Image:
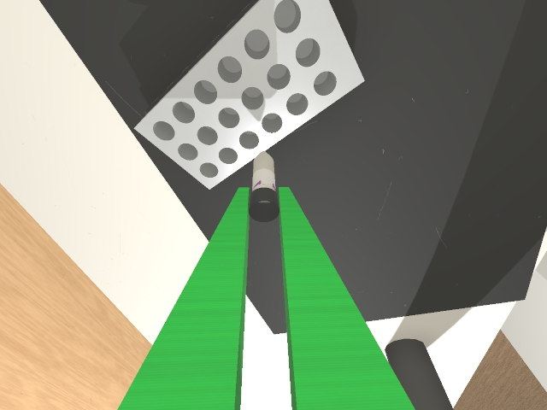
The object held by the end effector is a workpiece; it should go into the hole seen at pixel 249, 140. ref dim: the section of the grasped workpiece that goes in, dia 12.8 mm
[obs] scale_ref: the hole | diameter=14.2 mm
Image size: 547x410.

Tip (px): (263, 152)
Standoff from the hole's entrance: 0.0175 m
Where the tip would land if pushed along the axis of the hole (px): (263, 140)
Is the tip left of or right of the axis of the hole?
Right
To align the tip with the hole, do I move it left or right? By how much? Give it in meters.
Left, 0.0101 m
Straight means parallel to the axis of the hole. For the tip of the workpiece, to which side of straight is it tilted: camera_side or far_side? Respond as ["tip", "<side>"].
["tip", "camera_side"]
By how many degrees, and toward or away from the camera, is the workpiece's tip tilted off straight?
2 degrees, toward the camera.
